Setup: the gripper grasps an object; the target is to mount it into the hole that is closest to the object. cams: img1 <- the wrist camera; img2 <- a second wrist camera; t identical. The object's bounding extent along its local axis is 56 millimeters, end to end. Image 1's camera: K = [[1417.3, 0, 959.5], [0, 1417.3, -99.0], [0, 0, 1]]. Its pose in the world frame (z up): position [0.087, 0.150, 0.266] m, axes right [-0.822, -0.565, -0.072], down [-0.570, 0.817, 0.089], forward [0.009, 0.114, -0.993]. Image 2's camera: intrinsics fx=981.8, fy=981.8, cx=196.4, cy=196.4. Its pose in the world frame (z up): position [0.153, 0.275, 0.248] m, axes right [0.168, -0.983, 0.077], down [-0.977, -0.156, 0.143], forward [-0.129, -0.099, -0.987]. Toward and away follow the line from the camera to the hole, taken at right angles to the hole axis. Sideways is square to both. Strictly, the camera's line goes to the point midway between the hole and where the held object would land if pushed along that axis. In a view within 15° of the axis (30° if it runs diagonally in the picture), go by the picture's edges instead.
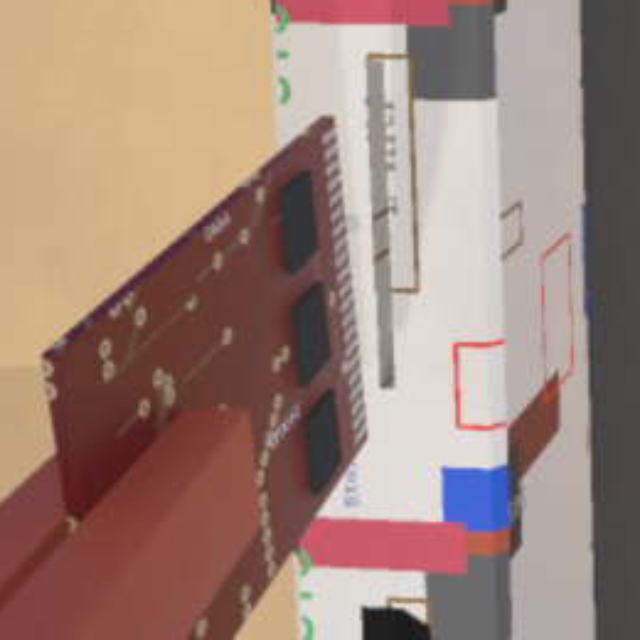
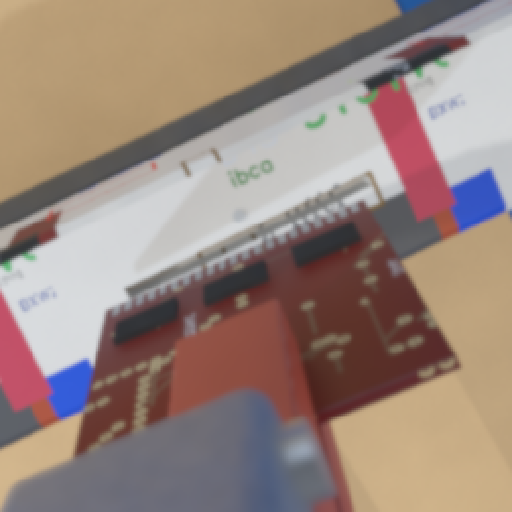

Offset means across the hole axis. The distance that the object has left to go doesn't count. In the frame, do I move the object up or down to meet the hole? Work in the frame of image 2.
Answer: up
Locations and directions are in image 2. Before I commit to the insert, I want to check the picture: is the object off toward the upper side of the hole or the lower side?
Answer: It's off toward the lower side in the picture.
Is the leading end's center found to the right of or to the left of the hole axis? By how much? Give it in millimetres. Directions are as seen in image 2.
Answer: Left, 3.3 mm
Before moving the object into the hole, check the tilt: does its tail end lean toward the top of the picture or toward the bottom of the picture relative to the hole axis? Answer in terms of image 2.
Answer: Down
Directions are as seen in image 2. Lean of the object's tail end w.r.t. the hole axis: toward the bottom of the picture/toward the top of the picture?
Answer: Down
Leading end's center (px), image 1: (346,280)
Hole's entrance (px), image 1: (381,226)
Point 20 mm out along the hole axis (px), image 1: (300,279)
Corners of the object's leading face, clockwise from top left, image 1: (322,117), (335,117), (368,435), (356,435)
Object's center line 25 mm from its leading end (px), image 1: (252,389)
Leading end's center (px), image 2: (235,259)
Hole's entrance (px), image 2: (248,236)
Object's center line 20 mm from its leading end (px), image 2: (240,308)
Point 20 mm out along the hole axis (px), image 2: (265,261)
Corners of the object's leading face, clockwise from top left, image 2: (108,309), (361,199), (365,208), (112,317)
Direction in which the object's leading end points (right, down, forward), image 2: [0.00, -0.27, 0.96]
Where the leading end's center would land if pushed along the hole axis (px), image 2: (228,247)
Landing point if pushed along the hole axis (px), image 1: (383,253)
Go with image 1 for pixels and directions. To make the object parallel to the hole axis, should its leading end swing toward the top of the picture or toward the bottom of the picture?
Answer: Down
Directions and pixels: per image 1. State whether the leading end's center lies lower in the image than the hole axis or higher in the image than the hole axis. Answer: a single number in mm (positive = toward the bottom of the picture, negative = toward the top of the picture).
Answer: 3.2
